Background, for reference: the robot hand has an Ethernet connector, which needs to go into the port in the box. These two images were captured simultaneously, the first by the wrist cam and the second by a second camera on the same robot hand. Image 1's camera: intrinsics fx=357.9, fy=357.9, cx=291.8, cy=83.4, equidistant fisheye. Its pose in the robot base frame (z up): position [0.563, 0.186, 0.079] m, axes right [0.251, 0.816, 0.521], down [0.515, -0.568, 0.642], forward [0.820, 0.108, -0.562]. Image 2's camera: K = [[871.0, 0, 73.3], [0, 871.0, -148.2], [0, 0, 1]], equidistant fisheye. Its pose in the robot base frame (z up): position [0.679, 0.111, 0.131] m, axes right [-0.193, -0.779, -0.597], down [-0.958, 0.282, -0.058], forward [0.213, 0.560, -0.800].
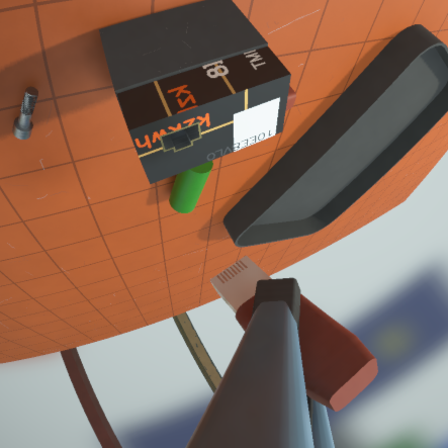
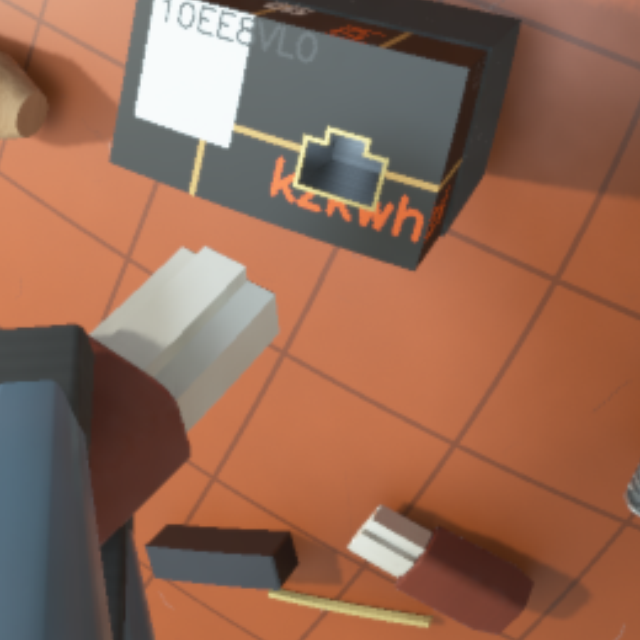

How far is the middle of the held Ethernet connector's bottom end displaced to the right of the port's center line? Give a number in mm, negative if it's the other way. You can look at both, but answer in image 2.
5.1

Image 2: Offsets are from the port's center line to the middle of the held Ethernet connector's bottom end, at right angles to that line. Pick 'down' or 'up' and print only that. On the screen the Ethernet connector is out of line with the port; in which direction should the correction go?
down

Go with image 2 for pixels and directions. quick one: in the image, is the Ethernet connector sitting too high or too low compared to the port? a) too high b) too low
a
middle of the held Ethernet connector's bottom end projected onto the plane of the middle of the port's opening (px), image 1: x=168, y=145
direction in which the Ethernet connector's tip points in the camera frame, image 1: [-0.63, -0.16, 0.76]
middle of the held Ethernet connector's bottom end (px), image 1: x=231, y=274

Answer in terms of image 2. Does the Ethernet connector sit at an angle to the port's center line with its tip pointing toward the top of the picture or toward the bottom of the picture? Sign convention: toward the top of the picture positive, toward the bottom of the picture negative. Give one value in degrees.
27

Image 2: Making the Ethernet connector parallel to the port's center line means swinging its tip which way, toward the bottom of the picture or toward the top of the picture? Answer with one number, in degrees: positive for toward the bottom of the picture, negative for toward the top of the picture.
27
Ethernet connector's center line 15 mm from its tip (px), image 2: x=130, y=391

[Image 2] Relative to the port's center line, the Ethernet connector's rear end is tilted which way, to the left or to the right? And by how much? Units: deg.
left, 14 degrees
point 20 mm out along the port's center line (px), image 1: x=205, y=187
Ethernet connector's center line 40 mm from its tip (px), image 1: x=342, y=375
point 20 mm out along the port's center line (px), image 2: x=286, y=214
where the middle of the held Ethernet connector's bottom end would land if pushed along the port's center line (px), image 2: x=372, y=170
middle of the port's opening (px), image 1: x=181, y=137
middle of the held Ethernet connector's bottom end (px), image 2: x=232, y=288
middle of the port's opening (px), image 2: x=339, y=173

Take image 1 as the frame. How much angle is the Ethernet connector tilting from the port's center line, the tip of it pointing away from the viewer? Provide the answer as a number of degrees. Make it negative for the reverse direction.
29

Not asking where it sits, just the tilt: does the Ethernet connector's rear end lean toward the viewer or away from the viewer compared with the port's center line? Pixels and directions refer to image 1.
toward
